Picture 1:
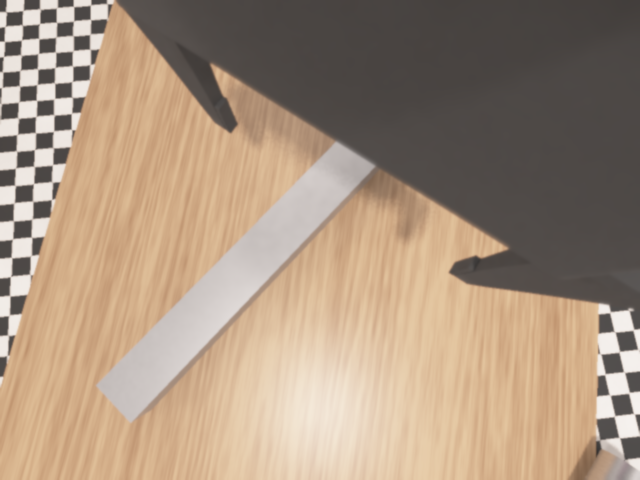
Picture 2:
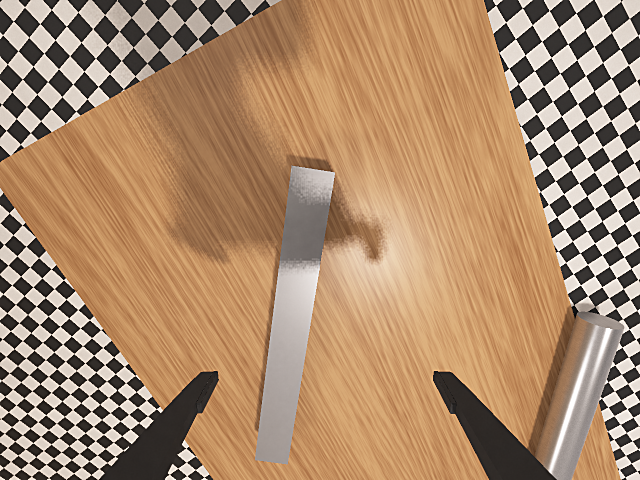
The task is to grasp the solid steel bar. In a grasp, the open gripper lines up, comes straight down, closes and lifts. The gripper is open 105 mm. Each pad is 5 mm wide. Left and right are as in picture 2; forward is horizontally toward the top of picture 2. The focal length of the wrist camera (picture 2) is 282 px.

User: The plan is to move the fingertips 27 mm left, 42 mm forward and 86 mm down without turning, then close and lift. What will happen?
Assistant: It swings in the fingers, since they grip too far from its center of mass.

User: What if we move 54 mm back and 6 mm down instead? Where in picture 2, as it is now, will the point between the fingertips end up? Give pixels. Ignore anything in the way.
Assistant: (324, 448)

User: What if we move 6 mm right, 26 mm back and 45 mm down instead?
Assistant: (333, 361)

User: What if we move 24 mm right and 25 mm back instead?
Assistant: (372, 416)
